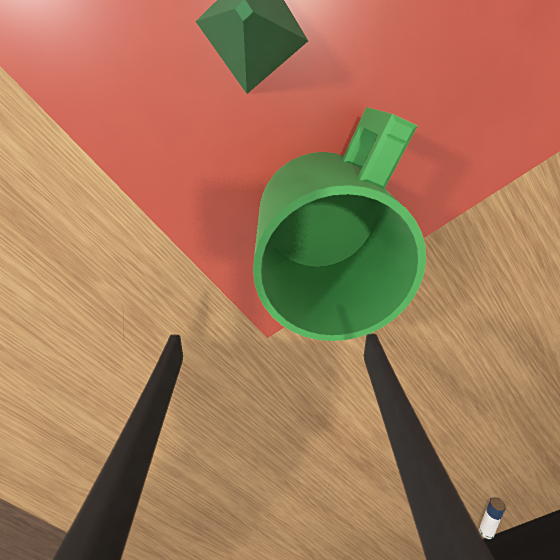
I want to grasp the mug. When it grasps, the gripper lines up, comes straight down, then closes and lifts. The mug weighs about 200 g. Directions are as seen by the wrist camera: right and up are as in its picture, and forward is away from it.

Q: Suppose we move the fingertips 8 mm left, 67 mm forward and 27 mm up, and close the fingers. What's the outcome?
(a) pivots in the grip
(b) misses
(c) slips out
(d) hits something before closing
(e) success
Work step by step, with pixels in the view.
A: Open fingertips: (199, 276) and (323, 276)
Their height above the table: 43 mm
Way in: clear.
The fingers overlap it by 38 mm from their tips.
Width at the pads: 9 mm
Once gripped, the pads press on it head-on.
Weight: about 200 g
Center of mass: (330, 224), 41 mm horizontally from the middle of where it's gripped
The pads can hold that.
Answer: e

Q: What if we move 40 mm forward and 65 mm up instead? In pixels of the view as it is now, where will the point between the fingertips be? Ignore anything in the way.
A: (275, 198)

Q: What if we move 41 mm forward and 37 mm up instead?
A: (275, 256)
